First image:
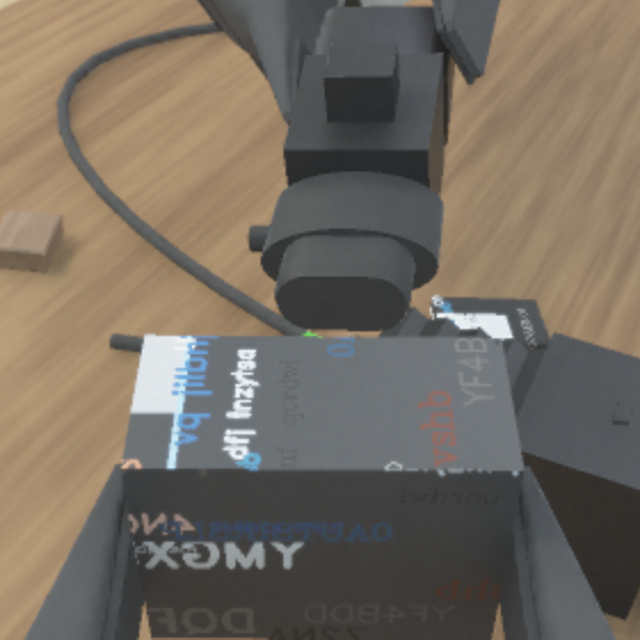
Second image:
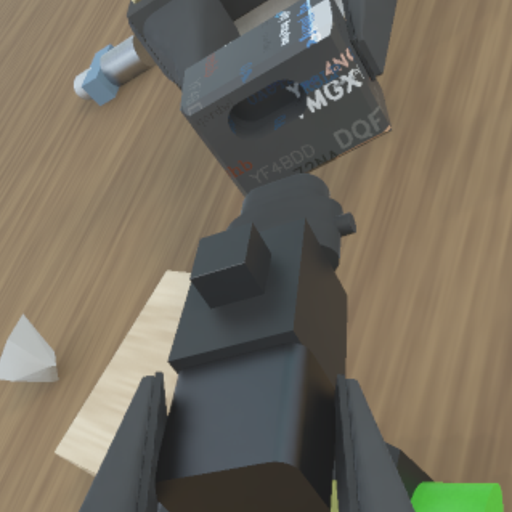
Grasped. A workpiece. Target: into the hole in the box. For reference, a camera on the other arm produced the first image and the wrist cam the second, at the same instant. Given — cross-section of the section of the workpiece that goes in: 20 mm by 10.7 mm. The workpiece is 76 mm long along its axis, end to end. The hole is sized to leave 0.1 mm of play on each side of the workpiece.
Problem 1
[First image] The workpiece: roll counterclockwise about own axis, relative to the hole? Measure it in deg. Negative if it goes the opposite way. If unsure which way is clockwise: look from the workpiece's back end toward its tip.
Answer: -5
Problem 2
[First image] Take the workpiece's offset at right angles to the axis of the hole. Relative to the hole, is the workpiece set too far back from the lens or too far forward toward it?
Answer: Too far back from the lens, 8 mm.
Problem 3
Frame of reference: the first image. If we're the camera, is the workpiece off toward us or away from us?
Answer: away from us
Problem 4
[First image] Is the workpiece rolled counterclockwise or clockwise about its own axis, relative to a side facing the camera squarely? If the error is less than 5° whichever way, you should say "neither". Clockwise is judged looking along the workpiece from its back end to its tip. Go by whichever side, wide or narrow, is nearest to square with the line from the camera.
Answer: Clockwise
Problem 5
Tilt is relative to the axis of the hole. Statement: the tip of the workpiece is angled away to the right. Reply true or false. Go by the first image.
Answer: false
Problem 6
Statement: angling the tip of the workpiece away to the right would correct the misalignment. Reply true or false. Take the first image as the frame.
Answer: true
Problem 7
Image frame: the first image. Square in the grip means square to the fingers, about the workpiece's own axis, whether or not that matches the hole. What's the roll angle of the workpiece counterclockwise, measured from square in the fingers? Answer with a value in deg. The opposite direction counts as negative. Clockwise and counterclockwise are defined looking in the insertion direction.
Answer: 27
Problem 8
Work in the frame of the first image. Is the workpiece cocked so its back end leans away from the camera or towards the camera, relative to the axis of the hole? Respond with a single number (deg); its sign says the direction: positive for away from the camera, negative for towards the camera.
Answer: -1
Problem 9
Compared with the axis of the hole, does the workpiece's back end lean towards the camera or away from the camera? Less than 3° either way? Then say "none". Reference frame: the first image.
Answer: none
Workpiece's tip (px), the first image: (341, 304)
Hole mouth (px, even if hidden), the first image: (342, 391)
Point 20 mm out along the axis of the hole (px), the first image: (341, 290)
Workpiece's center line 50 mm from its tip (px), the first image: (375, 121)
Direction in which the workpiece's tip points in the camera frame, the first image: [-0.12, 0.71, -0.69]
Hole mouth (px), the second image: (267, 110)
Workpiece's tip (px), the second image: (286, 198)
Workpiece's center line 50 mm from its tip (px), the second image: (259, 372)
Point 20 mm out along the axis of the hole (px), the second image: (268, 156)
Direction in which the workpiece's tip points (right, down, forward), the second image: [0.12, -0.73, 0.67]
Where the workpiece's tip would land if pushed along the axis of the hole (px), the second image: (282, 135)
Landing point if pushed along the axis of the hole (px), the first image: (342, 434)
